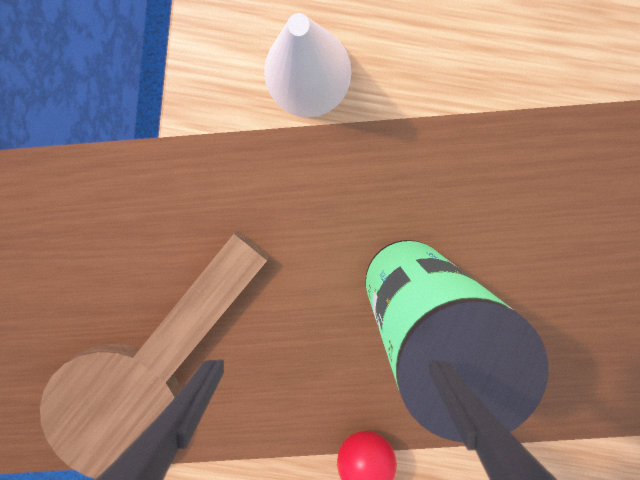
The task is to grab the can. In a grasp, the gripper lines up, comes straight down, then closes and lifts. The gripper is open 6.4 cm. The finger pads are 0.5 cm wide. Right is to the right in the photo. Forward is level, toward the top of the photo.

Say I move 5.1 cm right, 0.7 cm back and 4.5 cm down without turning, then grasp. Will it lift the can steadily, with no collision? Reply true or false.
true

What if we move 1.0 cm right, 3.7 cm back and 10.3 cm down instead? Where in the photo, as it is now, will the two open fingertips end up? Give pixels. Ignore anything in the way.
(286, 348) and (402, 348)

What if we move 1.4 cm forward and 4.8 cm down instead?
(248, 284) and (403, 284)

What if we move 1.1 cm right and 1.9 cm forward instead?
(256, 306) and (466, 307)

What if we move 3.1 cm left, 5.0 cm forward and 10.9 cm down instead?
(208, 188) and (328, 188)
